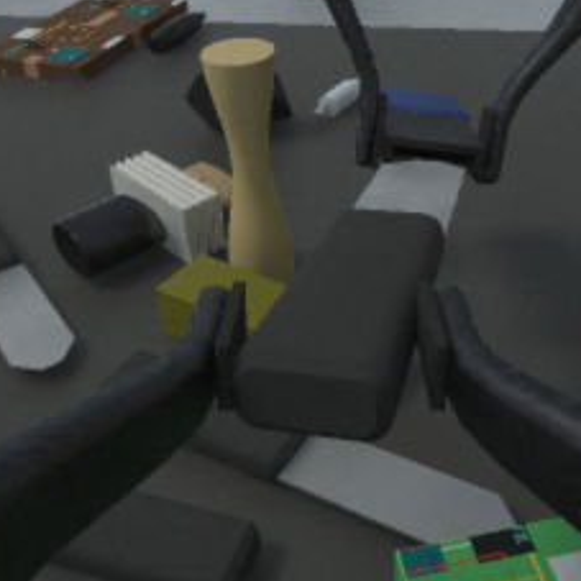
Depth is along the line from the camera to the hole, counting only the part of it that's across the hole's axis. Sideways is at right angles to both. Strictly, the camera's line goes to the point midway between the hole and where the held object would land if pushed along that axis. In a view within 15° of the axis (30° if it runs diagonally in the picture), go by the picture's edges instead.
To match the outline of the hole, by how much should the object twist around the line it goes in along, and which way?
Clockwise, 8°.
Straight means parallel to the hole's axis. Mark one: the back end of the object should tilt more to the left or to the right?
right
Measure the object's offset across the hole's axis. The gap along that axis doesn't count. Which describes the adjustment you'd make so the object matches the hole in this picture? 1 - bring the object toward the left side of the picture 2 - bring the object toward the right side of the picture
2
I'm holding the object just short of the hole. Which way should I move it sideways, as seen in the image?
Right.
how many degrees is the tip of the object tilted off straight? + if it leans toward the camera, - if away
-6°
